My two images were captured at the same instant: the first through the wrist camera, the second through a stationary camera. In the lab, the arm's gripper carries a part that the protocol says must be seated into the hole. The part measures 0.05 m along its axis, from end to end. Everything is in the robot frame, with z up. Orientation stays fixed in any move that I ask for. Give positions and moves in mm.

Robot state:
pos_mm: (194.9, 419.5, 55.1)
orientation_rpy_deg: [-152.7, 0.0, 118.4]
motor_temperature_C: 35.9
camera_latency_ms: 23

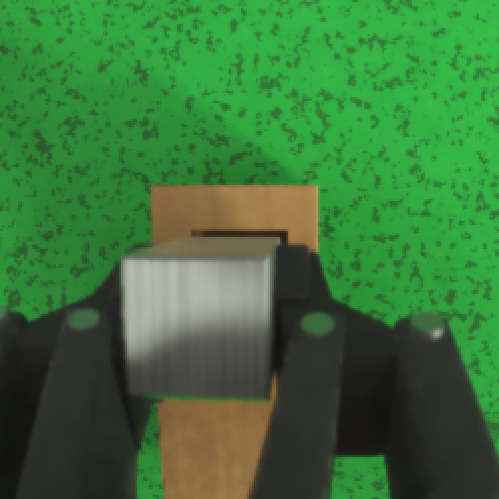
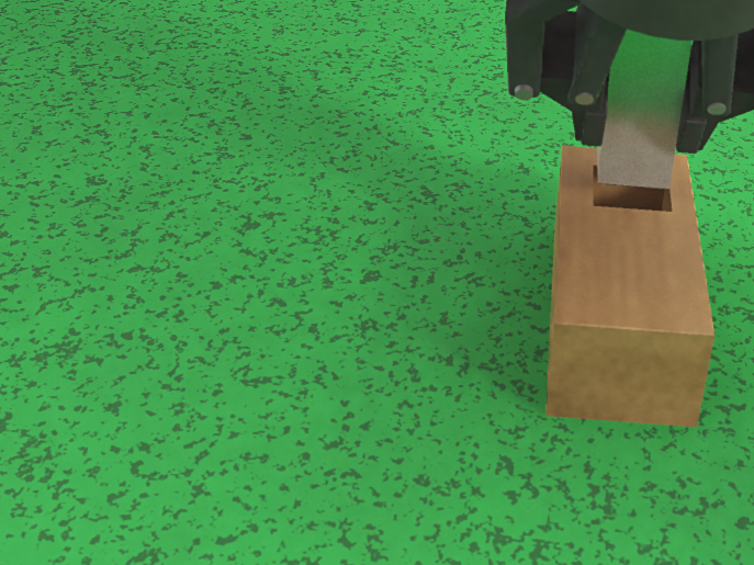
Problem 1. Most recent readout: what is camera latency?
23 ms
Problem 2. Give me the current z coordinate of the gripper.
55.1 mm
